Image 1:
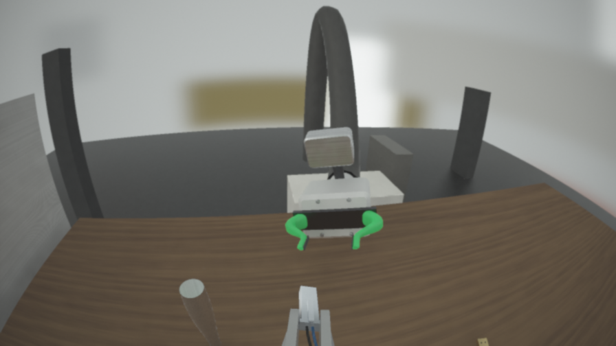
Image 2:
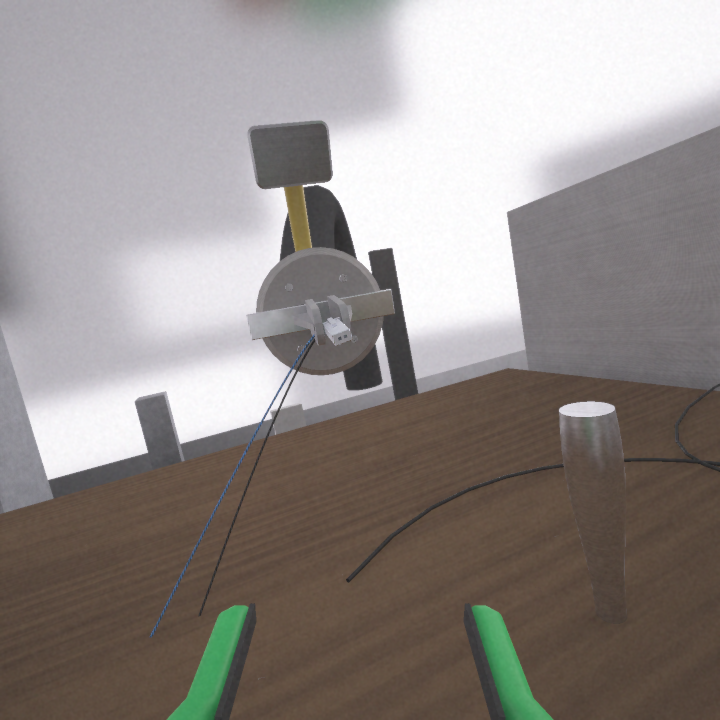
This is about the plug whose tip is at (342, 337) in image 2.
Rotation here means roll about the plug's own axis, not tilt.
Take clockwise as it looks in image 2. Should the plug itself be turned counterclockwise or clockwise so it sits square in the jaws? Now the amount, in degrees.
10° clockwise
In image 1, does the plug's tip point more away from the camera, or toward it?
away
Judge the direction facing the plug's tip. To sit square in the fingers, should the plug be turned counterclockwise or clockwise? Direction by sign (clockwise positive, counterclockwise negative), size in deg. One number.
10
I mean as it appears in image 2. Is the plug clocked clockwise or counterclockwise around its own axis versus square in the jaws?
counterclockwise
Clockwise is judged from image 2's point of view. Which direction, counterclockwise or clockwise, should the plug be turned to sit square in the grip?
clockwise
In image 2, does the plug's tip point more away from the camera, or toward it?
toward
